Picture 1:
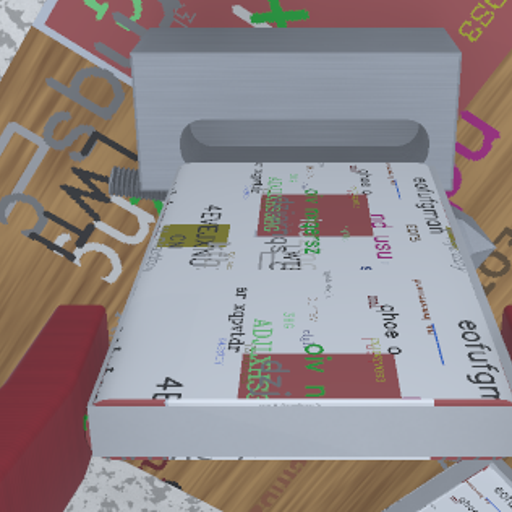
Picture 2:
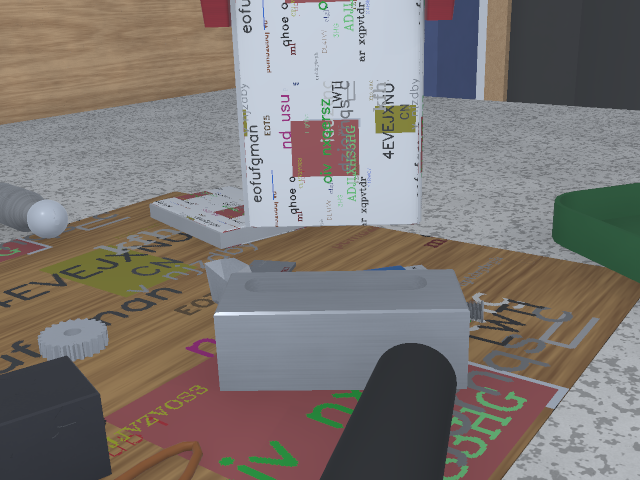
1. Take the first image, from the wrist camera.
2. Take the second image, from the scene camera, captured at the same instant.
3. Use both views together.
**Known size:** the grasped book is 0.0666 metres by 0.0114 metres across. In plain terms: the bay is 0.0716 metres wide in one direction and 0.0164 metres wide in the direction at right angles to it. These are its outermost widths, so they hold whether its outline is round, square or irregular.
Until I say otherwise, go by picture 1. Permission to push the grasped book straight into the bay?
Yes. It's lined up and straight, so guide it straight in.
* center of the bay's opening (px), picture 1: (304, 146)
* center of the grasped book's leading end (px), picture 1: (304, 182)
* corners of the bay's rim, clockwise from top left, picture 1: (178, 119), (430, 119), (427, 172), (181, 172)
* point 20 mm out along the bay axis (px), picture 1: (304, 174)
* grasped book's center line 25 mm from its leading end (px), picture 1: (304, 227)
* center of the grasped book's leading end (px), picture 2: (333, 221)
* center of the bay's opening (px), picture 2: (335, 283)
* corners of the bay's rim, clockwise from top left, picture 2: (247, 277), (424, 274), (428, 289), (242, 292)
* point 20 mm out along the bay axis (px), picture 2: (334, 234)
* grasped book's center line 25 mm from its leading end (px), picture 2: (331, 157)
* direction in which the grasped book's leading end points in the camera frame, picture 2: [0.03, 0.94, 0.33]
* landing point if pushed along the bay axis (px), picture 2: (335, 283)
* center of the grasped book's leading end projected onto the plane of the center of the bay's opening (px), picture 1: (304, 146)

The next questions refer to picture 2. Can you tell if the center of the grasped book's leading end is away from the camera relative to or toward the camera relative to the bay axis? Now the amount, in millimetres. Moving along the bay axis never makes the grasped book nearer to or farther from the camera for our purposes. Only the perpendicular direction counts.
0.0 mm
